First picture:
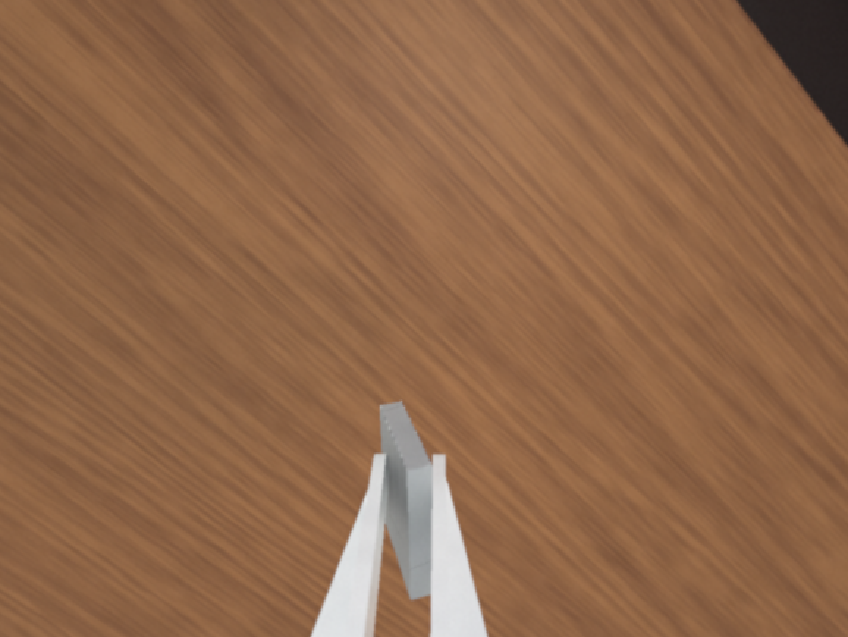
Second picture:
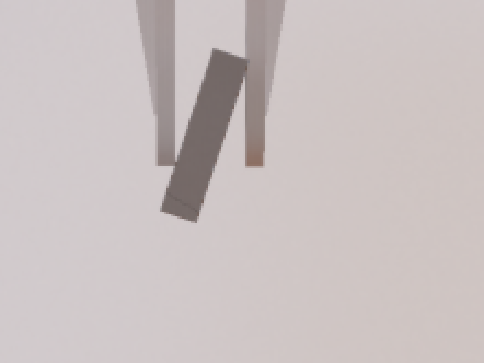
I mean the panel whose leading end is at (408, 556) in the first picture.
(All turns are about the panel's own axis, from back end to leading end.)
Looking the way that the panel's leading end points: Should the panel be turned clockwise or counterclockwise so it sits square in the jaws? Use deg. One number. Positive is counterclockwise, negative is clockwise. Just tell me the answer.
-18

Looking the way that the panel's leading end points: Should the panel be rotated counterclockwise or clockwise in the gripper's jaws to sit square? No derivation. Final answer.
Clockwise

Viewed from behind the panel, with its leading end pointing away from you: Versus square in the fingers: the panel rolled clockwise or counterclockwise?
Counterclockwise

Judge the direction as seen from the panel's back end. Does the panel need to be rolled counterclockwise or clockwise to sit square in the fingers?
Clockwise
